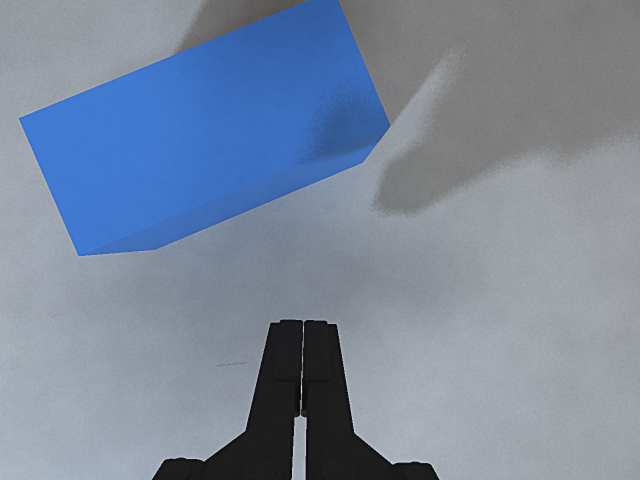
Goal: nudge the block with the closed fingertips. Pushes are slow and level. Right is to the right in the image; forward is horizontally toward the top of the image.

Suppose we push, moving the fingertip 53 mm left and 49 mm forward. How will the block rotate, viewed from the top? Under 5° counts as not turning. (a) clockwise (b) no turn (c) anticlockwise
a

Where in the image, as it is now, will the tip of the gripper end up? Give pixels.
(112, 165)
